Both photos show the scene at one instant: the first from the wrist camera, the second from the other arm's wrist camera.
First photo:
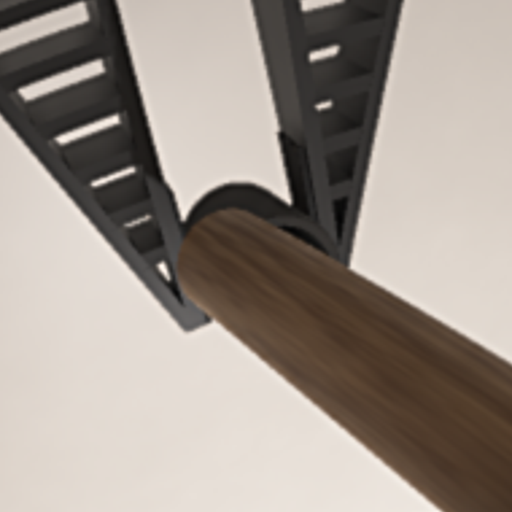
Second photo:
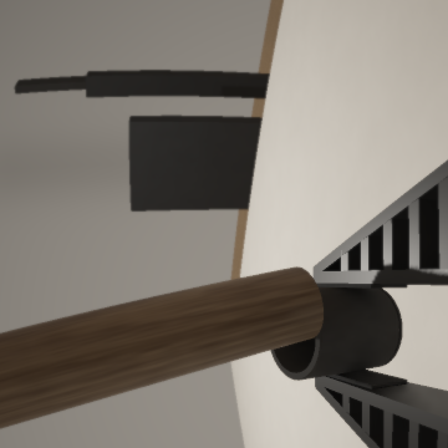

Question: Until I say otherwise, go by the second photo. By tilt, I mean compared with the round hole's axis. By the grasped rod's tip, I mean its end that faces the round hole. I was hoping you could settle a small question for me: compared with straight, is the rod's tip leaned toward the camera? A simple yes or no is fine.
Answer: Yes
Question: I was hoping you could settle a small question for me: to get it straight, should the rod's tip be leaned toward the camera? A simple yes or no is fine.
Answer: No
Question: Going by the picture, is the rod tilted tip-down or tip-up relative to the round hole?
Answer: tip-up
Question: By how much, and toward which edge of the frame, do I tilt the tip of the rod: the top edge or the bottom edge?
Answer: 9° toward the bottom edge
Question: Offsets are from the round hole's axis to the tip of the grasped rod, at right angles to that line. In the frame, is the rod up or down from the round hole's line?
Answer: It's up from the line in the frame.
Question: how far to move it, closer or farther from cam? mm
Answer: farther, 9.0 mm
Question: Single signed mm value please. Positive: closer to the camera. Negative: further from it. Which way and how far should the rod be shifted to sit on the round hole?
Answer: -9.0
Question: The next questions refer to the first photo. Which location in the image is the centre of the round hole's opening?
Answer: [279, 279]
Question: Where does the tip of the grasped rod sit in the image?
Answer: [225, 260]
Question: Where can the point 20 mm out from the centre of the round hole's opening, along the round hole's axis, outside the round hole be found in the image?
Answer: [318, 317]
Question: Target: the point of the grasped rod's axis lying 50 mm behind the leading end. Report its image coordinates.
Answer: [392, 376]
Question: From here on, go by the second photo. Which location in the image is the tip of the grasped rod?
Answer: [301, 302]
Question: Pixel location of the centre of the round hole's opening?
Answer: [291, 334]
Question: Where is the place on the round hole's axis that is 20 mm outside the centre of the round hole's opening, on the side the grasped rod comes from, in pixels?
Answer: [225, 341]
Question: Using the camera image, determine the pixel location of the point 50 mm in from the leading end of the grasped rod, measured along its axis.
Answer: [103, 352]
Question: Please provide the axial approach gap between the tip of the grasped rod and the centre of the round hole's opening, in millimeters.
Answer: 2.7 mm
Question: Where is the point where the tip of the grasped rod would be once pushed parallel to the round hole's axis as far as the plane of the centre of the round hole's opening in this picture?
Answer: [310, 302]
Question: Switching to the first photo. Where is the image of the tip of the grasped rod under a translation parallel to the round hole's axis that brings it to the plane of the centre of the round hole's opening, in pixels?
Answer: [222, 255]
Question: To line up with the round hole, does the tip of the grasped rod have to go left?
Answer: no
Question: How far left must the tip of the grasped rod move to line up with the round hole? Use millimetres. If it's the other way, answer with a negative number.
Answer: -10.3
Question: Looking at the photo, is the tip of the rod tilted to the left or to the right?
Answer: To the left.
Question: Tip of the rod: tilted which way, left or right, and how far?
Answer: 10° to the left
